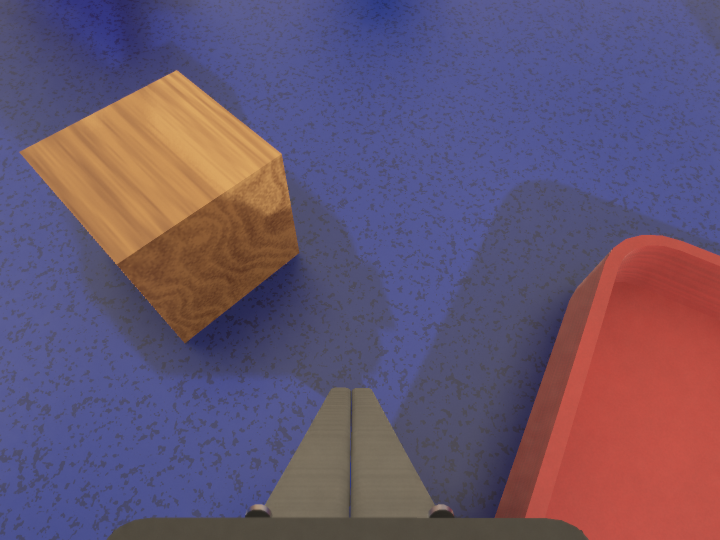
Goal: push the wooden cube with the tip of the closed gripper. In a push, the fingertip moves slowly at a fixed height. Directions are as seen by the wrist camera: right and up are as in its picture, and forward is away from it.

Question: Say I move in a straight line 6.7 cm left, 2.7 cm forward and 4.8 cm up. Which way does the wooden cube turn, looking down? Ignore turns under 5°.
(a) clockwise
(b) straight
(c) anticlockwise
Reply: a

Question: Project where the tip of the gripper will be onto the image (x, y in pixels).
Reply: (185, 257)

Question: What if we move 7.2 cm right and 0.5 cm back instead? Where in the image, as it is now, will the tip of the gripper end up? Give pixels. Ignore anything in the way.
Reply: (569, 402)

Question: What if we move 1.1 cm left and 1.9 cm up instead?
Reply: (319, 341)

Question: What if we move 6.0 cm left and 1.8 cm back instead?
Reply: (149, 414)
